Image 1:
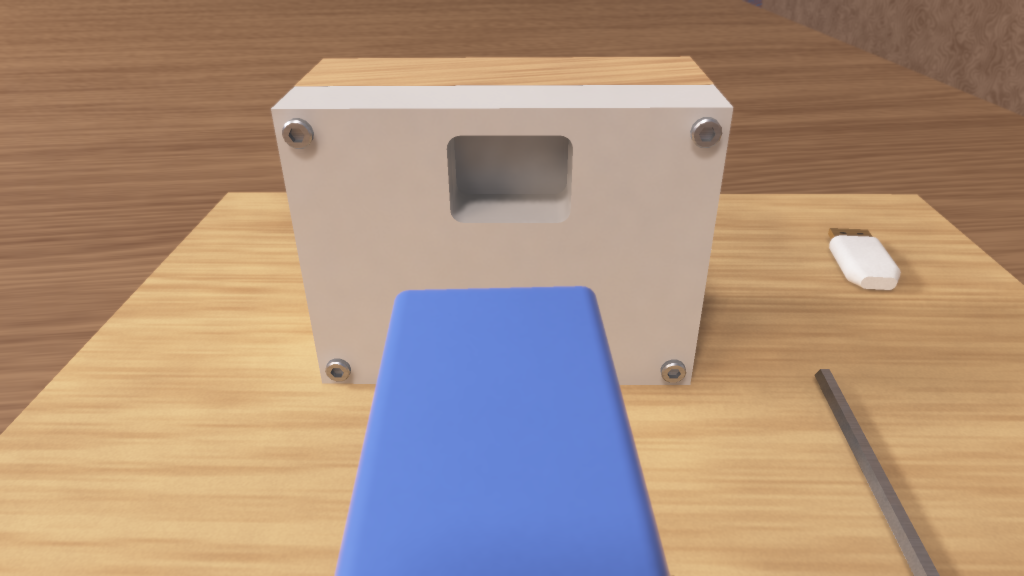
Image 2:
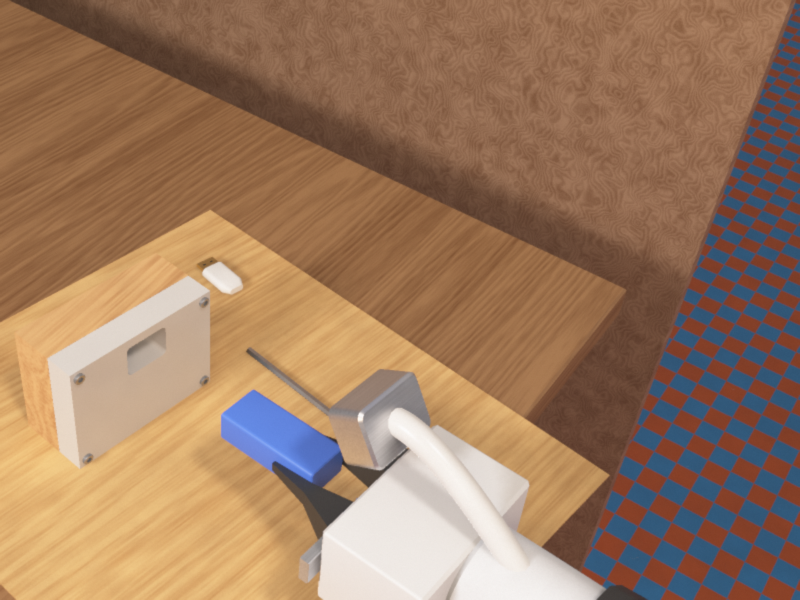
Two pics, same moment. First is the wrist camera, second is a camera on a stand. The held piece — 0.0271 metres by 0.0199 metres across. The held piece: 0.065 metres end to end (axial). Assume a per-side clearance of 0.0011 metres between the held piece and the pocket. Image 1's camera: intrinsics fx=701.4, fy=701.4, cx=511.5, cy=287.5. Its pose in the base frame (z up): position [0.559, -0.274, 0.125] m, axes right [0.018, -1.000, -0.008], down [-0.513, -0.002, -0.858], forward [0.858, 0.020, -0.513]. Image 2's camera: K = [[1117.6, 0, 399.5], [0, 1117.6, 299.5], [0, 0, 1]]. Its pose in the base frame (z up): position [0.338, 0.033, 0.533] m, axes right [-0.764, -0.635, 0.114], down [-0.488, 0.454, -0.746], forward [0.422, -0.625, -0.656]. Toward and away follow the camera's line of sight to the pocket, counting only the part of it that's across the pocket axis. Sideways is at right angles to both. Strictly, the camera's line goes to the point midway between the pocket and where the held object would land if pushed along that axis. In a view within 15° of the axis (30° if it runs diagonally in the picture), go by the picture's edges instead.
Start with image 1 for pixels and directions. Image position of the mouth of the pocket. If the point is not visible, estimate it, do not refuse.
(510, 180)
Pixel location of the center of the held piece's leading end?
(496, 346)
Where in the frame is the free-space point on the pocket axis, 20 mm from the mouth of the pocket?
(508, 216)
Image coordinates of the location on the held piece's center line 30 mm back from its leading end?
(500, 513)
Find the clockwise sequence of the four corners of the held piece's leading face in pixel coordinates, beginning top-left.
(399, 292), (590, 287), (584, 396), (410, 401)
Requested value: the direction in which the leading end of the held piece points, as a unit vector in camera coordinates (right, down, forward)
[-0.03, -0.50, 0.86]
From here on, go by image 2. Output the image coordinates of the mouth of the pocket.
(146, 351)
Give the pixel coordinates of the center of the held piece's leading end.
(237, 412)
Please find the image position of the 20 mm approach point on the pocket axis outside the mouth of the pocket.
(170, 368)
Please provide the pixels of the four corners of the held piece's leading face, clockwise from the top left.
(221, 414), (253, 389), (252, 411), (221, 436)
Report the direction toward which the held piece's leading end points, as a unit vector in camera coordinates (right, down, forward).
[-0.80, -0.45, 0.40]
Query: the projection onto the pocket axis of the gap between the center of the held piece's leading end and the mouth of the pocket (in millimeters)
75.7 mm
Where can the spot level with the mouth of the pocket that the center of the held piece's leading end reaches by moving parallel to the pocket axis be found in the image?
(146, 344)
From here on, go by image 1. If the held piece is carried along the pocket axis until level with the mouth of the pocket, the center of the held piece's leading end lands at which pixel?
(508, 156)
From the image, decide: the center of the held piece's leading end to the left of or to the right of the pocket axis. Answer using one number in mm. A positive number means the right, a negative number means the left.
-0.8
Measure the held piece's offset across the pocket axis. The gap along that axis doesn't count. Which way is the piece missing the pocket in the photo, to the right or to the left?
It's missing it to the left.
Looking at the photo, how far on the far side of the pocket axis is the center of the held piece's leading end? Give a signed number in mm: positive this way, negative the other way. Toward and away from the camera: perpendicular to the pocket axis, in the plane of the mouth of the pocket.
-5.9
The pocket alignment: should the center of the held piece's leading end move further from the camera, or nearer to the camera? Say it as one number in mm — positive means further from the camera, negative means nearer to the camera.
+5.9
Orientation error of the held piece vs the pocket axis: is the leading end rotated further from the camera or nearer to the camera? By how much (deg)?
Further, 1°
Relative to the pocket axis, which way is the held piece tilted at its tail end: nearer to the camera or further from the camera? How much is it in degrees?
Nearer, 1°
